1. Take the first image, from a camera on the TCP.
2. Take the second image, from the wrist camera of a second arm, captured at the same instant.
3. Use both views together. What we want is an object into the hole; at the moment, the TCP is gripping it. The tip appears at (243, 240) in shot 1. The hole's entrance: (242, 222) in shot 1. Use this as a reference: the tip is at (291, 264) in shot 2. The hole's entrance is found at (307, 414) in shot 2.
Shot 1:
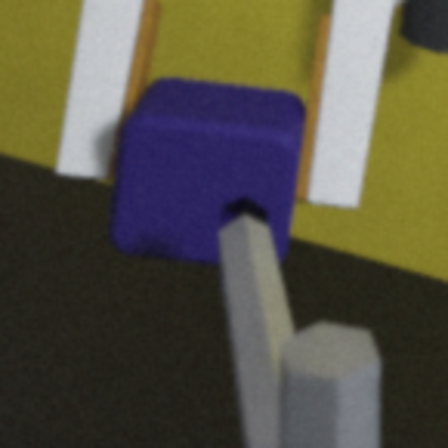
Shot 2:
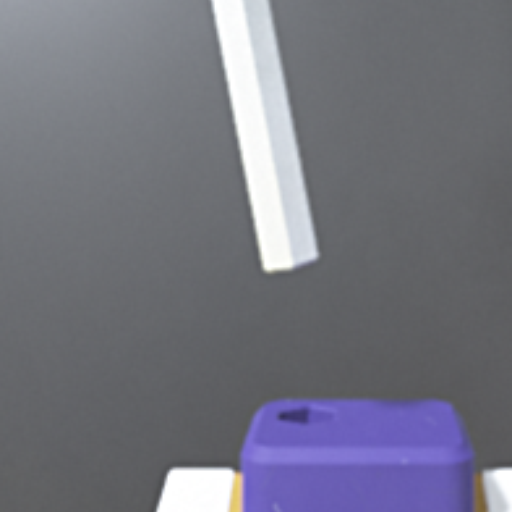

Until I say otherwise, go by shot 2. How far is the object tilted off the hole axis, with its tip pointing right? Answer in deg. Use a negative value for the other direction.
12

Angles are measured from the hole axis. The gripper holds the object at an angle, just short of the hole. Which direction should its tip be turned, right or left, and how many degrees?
Left, 12 degrees

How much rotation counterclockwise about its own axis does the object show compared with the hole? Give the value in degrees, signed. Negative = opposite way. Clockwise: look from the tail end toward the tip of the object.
6

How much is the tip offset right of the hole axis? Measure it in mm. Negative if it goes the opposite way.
-2.2

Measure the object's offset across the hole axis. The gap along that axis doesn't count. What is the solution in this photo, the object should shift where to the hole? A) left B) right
B

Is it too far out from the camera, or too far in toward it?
Too far in toward the camera, 7.2 mm.

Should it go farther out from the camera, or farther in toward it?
Farther out from the camera, 7.2 mm.
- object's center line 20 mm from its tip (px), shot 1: (256, 312)
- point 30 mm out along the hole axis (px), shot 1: (214, 323)
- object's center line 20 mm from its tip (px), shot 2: (262, 113)
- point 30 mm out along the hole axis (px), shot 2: (308, 189)
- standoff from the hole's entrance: 20.8 mm
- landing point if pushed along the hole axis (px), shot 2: (290, 430)
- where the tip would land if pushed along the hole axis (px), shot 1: (259, 180)

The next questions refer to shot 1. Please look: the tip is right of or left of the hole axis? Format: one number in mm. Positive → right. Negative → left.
0.9
